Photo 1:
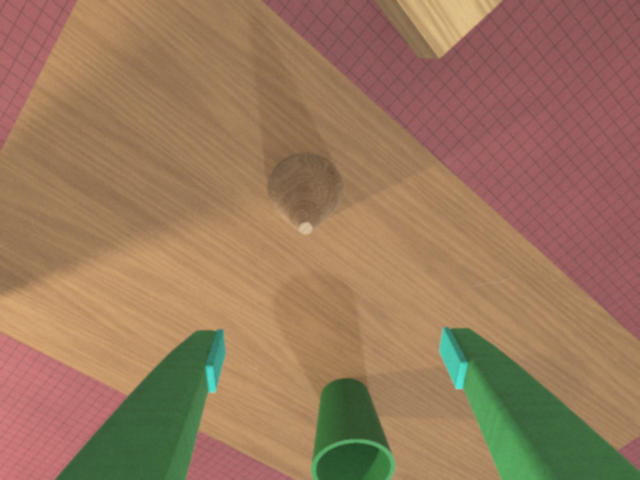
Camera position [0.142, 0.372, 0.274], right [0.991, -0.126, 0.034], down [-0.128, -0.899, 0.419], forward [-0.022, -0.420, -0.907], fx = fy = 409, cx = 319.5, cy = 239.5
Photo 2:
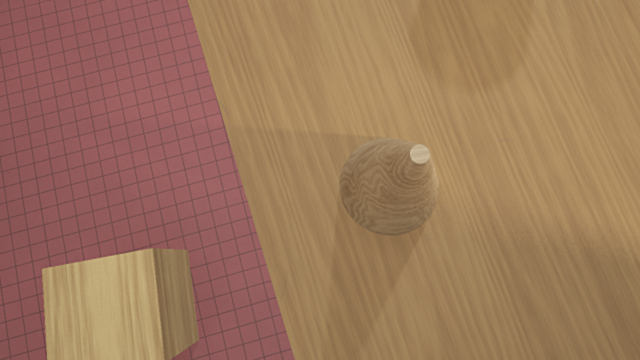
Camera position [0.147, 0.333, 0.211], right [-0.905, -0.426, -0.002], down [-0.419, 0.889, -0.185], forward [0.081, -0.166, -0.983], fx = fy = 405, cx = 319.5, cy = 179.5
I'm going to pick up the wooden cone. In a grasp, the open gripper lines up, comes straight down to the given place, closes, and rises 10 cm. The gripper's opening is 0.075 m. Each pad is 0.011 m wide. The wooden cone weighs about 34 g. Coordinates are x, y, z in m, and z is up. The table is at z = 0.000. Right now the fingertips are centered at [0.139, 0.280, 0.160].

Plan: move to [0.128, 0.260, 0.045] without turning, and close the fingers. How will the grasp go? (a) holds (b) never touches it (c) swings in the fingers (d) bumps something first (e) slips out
b

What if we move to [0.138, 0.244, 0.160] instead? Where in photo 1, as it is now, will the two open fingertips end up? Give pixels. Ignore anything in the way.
[244, 417] and [439, 413]

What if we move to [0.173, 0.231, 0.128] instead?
[334, 371] and [493, 369]
